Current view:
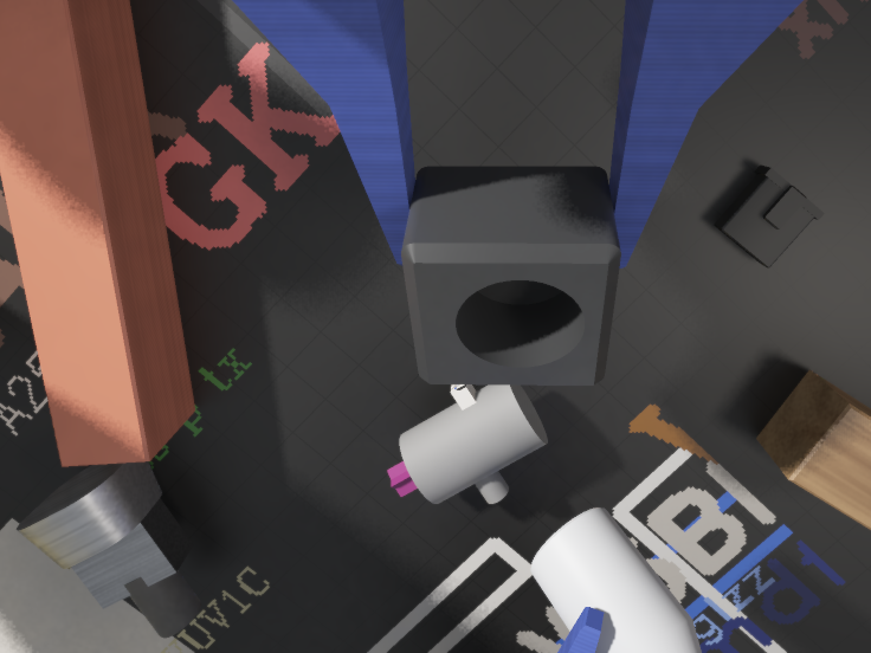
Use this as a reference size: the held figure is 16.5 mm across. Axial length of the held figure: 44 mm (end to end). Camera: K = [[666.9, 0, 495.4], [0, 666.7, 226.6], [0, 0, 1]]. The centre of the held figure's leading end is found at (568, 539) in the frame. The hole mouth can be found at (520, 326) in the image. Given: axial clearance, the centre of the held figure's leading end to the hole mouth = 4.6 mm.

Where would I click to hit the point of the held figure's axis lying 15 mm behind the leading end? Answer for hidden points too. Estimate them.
(626, 620)
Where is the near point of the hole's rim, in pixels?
(516, 280)
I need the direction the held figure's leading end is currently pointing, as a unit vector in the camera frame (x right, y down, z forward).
[-0.55, -0.57, 0.61]
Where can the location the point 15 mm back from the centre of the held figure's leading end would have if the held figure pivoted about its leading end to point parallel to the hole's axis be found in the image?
(573, 635)
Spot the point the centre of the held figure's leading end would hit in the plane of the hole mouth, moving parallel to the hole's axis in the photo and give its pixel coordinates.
(566, 513)
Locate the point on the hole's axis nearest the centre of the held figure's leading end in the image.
(520, 353)
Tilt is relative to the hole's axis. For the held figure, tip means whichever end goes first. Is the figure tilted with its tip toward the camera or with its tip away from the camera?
It's tilted 6° with its tip toward the camera.
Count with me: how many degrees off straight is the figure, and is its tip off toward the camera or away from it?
6 degrees, toward the camera.
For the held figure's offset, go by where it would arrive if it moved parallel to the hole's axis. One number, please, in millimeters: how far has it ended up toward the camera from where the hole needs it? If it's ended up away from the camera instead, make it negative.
-49.5 mm
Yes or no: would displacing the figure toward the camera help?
Yes
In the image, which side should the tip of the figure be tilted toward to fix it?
Right
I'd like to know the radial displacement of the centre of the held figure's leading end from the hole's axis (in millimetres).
49.8 mm
